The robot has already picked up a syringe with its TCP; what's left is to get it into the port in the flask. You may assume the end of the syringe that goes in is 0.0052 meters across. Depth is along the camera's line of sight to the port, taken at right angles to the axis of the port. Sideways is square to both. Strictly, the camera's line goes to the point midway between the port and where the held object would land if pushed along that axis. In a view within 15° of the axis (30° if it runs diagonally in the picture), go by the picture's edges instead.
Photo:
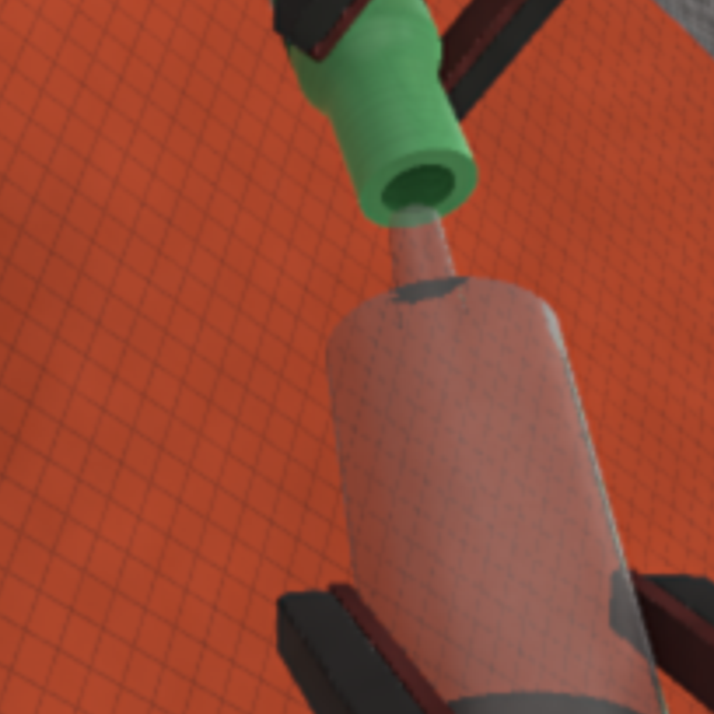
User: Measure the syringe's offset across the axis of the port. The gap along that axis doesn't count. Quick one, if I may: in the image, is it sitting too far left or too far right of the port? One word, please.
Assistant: left
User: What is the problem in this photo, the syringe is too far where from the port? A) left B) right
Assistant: A
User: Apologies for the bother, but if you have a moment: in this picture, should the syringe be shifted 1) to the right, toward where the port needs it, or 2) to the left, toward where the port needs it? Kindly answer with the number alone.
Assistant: 1
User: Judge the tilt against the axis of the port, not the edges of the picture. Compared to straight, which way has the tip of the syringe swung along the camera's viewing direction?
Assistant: Away from the camera
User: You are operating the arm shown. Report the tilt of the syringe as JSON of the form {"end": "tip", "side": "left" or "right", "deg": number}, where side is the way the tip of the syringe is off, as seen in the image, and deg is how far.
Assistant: {"end": "tip", "side": "right", "deg": 6}
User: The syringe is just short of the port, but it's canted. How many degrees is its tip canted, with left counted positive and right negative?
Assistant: -6°
